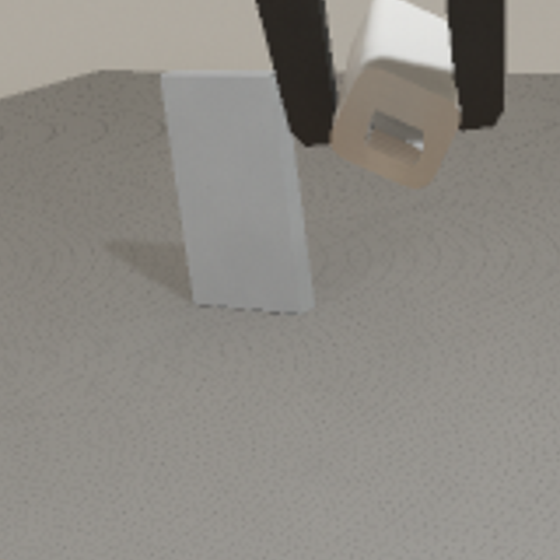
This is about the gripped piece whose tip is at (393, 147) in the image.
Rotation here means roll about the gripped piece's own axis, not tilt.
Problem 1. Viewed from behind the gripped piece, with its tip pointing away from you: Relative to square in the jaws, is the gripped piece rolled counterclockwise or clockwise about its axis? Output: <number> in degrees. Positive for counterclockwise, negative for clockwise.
31
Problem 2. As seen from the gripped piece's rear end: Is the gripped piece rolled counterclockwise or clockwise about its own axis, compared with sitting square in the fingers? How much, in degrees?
counterclockwise, 31 degrees
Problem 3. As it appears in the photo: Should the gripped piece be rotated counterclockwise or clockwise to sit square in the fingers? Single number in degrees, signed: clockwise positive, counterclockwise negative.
-31
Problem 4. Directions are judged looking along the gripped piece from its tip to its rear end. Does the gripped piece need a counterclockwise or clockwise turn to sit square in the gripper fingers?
counterclockwise
